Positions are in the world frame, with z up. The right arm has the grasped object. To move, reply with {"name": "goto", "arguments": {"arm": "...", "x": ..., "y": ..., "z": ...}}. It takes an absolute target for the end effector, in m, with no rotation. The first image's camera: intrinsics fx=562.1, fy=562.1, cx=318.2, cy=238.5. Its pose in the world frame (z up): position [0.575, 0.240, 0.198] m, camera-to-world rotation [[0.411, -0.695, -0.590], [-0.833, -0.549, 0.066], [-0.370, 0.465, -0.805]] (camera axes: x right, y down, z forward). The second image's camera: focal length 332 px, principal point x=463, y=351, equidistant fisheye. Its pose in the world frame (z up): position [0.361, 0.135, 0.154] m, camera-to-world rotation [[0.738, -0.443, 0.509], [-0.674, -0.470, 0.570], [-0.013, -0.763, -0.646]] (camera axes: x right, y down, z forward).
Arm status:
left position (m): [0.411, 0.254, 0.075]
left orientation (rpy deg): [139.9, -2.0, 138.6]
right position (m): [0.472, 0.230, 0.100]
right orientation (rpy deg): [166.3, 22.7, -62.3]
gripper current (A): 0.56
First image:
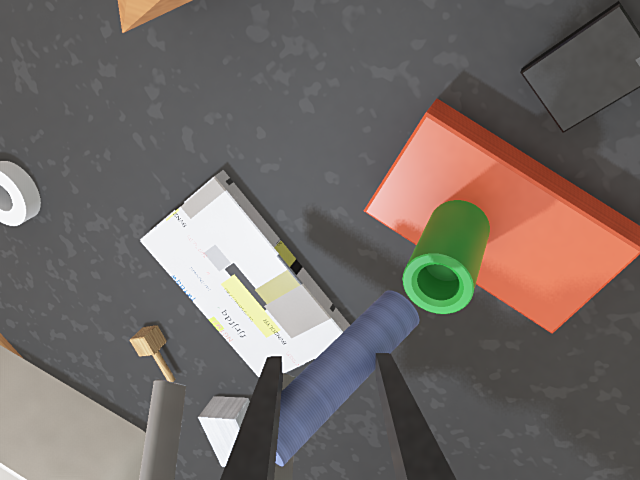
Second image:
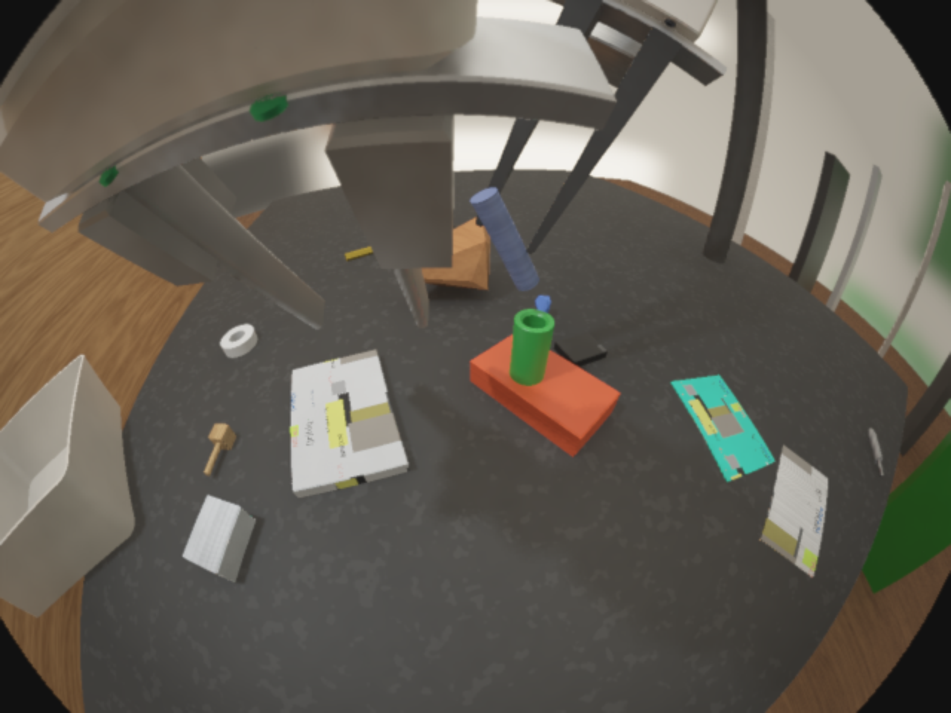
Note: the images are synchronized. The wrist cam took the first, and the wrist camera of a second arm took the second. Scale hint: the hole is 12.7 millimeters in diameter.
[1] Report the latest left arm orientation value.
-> [139.9, -2.0, 138.6]
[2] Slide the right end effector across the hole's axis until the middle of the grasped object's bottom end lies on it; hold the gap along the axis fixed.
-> {"name": "goto", "arguments": {"arm": "right", "x": 0.472, "y": 0.223, "z": 0.100}}
